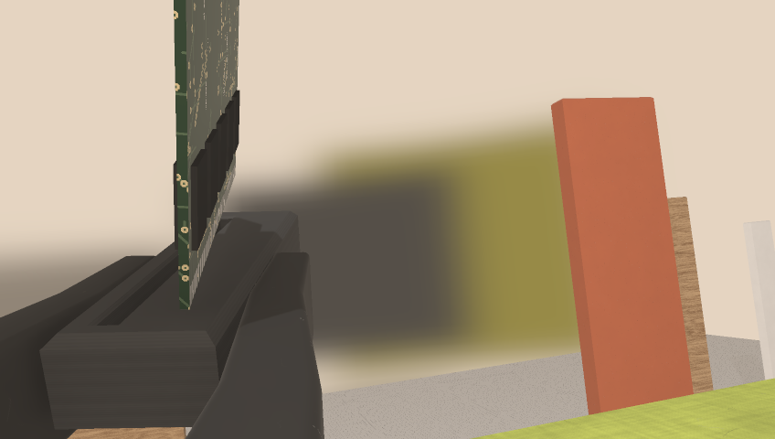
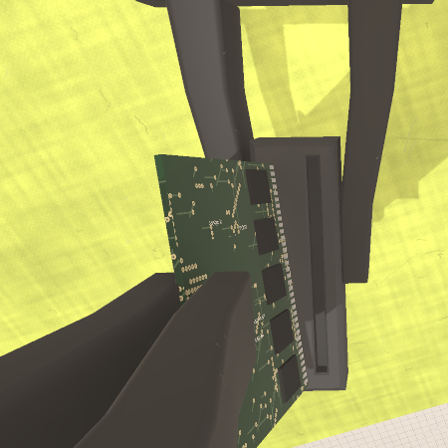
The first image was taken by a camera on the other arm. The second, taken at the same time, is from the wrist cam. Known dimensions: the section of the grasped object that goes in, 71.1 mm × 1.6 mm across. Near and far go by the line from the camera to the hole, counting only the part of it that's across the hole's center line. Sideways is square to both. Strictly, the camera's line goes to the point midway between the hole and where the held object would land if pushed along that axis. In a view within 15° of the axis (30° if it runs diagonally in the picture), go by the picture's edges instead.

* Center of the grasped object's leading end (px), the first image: [214, 225]
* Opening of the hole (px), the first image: [182, 255]
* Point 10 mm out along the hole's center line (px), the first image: [177, 212]
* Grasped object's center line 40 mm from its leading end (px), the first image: [216, 39]
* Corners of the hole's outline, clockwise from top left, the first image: [93, 323], [219, 216], [232, 216], [116, 323]
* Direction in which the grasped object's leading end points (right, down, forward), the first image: [-0.12, 0.92, 0.38]
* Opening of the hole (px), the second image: [316, 269]
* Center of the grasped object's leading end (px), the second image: [288, 276]
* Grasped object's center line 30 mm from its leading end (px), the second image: [254, 293]
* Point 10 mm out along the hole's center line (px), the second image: [313, 278]
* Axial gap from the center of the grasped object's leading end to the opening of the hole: 6.9 mm
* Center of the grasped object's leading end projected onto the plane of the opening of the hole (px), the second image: [292, 270]
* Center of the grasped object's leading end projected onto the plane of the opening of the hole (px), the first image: [217, 254]
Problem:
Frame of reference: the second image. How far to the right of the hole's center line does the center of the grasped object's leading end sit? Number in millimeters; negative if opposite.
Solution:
-7.2
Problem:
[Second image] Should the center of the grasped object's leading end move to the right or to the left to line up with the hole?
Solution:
Right
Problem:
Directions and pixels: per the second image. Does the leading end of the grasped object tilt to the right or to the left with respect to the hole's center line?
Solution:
Right
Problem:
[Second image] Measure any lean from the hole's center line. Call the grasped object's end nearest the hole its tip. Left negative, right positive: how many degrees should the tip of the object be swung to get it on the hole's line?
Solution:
-11°
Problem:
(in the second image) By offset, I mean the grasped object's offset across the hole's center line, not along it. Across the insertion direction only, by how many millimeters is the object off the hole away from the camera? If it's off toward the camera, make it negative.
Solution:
+3.6 mm
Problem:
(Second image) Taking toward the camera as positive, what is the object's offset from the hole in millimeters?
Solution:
-3.6 mm
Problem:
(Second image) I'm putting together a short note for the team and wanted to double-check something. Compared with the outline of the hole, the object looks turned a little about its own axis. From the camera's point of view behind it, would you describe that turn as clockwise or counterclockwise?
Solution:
Counterclockwise
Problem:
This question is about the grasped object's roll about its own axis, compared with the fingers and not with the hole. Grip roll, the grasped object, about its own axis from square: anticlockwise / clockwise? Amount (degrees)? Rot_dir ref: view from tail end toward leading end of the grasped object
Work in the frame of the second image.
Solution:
Anticlockwise, 8 deg
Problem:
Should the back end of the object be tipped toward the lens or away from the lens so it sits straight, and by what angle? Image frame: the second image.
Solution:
Away from the lens, 3°
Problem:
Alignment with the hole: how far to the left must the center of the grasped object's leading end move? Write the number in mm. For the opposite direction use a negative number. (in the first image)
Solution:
7.6
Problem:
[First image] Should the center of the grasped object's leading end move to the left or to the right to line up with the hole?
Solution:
Left
